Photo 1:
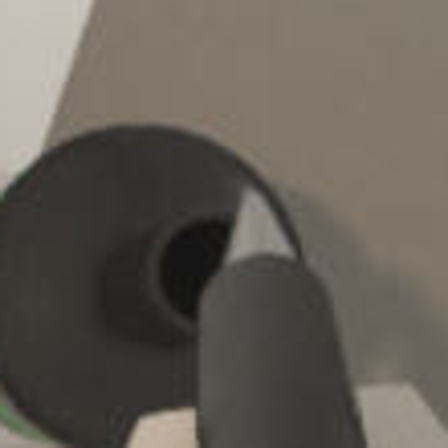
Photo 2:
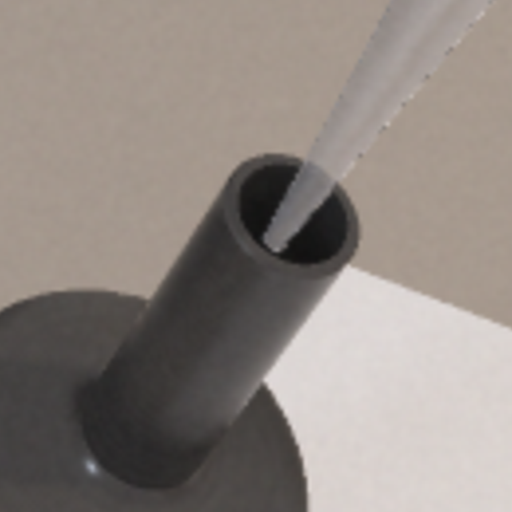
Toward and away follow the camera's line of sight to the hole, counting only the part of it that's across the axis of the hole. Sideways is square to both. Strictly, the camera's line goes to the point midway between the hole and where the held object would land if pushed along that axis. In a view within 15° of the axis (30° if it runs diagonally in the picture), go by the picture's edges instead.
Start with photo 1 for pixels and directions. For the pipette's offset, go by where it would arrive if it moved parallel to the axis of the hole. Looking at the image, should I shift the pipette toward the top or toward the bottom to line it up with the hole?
Shift it toward the bottom of the image.
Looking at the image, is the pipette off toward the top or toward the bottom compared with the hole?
It's off toward the top of the image.
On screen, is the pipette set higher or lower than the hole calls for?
higher
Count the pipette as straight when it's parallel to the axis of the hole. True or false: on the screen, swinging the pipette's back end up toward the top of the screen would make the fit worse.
False
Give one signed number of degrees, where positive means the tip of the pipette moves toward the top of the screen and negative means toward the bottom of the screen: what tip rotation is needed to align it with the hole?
-18.0
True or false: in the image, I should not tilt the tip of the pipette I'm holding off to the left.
False
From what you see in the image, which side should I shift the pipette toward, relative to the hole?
The left
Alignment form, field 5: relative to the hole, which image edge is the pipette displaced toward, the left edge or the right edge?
Right edge
